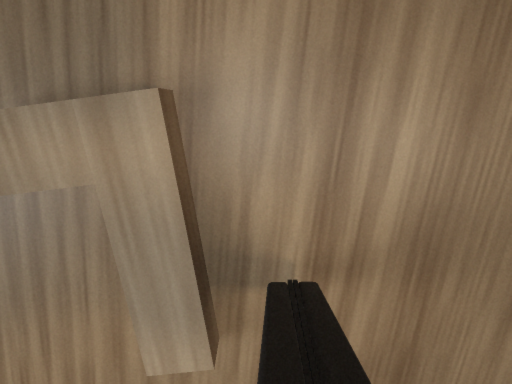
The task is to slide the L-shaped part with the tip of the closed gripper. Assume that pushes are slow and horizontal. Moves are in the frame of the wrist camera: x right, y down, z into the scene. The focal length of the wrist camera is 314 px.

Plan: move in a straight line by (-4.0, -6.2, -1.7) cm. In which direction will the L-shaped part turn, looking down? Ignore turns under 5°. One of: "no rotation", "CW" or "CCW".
CCW

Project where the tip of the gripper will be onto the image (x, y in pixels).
(137, 64)
